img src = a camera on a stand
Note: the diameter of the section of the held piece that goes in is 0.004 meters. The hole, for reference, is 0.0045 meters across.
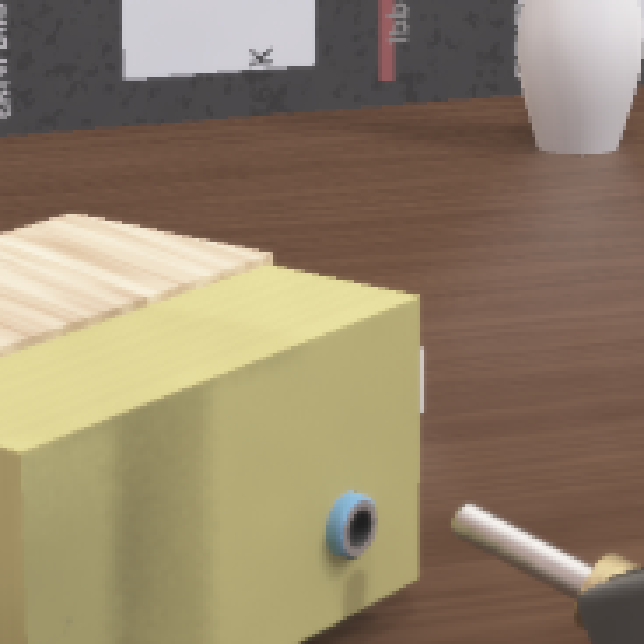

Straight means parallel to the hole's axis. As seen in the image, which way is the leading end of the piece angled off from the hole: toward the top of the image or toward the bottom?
top
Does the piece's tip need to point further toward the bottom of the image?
Yes
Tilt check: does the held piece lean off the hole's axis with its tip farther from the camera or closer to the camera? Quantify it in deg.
6° closer
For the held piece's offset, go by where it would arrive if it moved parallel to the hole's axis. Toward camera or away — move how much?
2.7 mm toward the camera.
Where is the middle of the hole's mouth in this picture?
x=359, y=528
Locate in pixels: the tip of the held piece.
x=459, y=518
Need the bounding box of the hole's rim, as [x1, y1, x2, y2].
[347, 508, 371, 548]
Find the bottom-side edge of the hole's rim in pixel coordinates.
x=354, y=547
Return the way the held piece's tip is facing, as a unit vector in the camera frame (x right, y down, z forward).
[-0.75, -0.37, 0.54]
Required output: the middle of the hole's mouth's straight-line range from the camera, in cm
29.1 cm
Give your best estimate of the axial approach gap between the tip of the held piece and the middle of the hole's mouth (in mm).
10.5
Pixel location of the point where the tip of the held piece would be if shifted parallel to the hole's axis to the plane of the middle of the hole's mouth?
x=382, y=497
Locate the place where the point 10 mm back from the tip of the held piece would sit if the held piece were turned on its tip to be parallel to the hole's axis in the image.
x=536, y=539
